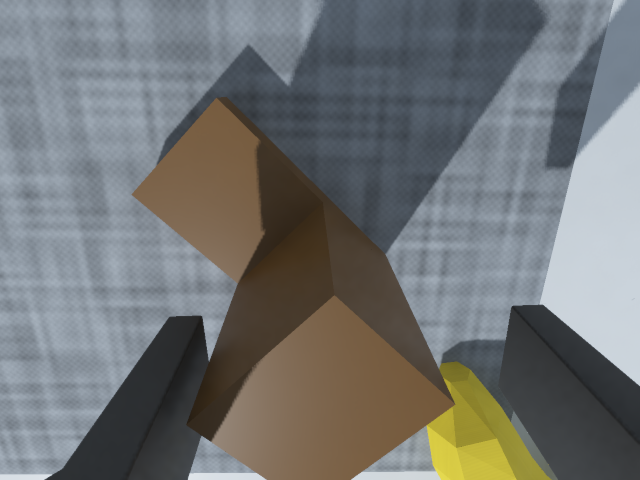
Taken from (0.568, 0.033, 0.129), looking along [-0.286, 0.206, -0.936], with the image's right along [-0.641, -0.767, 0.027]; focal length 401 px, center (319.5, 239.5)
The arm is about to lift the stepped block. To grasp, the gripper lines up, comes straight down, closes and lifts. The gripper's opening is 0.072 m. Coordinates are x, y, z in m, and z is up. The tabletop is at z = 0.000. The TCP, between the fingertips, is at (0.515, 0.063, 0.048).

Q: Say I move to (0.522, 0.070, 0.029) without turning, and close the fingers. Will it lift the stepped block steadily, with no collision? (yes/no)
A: yes

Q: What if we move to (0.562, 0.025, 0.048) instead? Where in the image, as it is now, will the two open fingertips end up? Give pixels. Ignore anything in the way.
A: (176, 91) and (554, 83)

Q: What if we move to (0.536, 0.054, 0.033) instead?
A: (186, 251) and (466, 243)

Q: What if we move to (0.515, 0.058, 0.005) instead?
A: (248, 270) and (460, 264)
